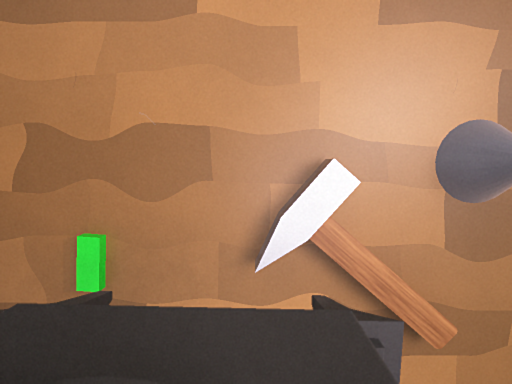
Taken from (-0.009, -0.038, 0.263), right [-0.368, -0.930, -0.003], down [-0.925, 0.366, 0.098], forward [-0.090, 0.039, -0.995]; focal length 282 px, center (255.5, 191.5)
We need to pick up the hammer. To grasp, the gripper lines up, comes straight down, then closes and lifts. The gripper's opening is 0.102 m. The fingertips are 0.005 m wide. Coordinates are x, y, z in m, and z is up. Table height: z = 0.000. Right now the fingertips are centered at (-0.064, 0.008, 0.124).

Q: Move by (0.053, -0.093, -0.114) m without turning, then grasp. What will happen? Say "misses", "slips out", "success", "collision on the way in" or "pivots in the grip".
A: misses

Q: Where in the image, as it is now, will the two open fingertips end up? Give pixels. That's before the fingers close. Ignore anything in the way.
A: (249, 145) and (364, 147)

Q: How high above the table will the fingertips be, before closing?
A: 0.011 m

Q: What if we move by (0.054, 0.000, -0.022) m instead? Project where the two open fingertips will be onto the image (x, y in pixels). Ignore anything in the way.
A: (92, 193) and (271, 197)

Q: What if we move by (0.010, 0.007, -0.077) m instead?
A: (149, 241) and (279, 243)
